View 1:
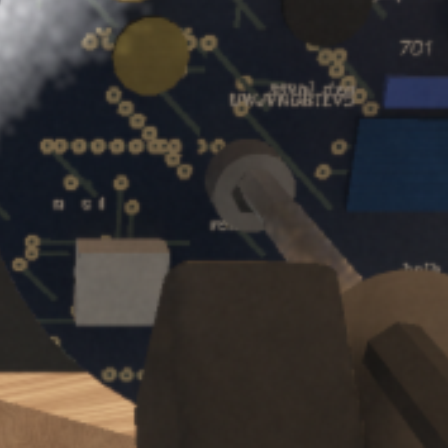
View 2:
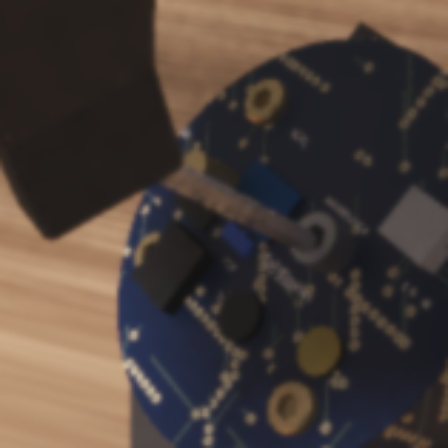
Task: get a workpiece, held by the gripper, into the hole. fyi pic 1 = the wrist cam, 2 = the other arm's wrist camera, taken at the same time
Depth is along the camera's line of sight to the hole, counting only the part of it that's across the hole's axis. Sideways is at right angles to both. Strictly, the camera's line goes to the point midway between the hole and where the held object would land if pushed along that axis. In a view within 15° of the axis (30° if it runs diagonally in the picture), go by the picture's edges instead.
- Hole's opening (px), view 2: (312, 237)
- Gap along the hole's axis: 0 mm
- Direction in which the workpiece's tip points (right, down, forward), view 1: [0.01, -0.43, 0.90]
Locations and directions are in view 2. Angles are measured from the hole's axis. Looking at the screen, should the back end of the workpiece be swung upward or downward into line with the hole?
upward
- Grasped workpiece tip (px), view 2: (307, 242)
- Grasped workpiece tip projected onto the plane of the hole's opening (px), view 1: (255, 183)
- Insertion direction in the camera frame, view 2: [0.67, 0.31, 0.67]
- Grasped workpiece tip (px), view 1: (255, 184)
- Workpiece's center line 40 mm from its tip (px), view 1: (411, 381)
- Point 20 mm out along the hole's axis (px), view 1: (311, 281)
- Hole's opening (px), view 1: (254, 193)
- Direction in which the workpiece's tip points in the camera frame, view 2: [0.70, 0.29, 0.66]
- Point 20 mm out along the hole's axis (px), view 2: (210, 178)
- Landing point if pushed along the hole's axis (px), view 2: (308, 243)
